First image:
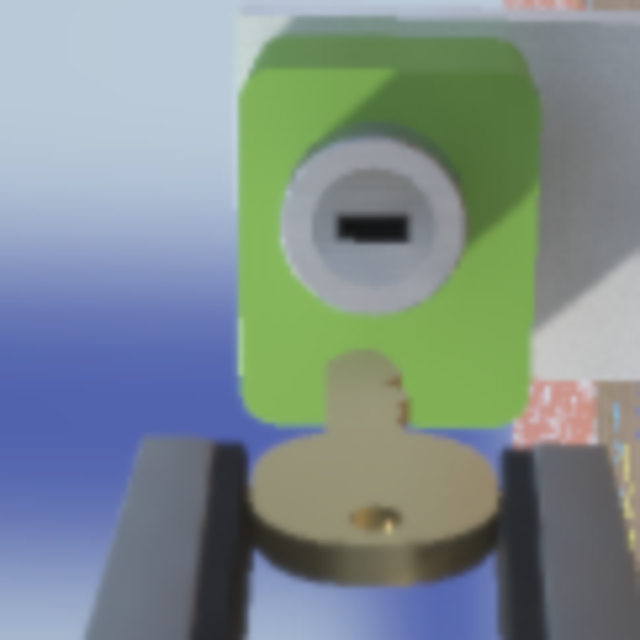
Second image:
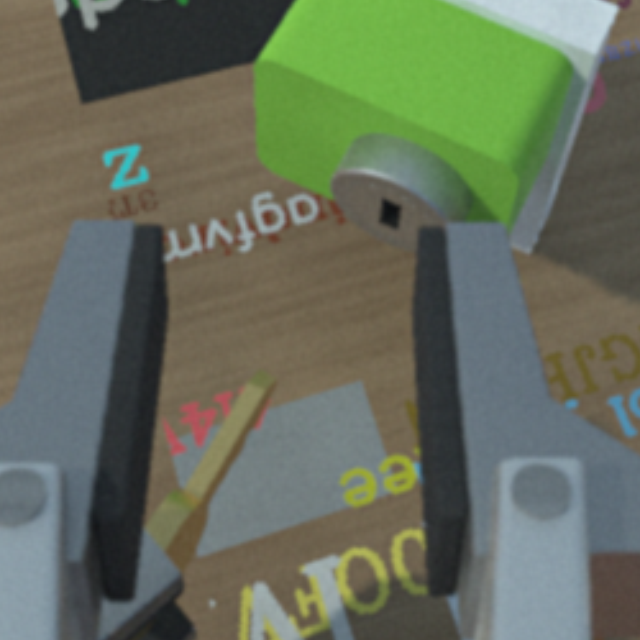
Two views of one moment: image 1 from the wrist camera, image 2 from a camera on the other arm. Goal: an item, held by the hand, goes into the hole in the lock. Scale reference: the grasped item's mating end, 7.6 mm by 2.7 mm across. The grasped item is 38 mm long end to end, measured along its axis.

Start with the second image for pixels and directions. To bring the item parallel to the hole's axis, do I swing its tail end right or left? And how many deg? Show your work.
Leading end at (268, 376)
20 mm back along its center line: (190, 508)
If it were straight, that would be at (194, 509)
The difference has a component of 4.1 px left
At about 7.7 px/mm, that's 4.1 / 7.7 = 0.5 mm
Its tail end leans asin(0.5 / 20) = 1° that way, so its leading end points right
Answer: right, 1 deg
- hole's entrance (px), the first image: (373, 228)
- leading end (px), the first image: (365, 362)
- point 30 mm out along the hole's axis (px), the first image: (367, 321)
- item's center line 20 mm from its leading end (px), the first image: (371, 458)
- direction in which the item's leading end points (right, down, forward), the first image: [-0.13, -0.33, 0.94]
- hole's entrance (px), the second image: (390, 214)
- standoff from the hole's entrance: 30.1 mm
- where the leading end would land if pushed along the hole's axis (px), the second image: (365, 202)
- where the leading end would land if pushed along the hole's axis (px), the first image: (371, 263)

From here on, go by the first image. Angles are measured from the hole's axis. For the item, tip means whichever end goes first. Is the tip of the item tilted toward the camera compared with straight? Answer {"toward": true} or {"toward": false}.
{"toward": true}
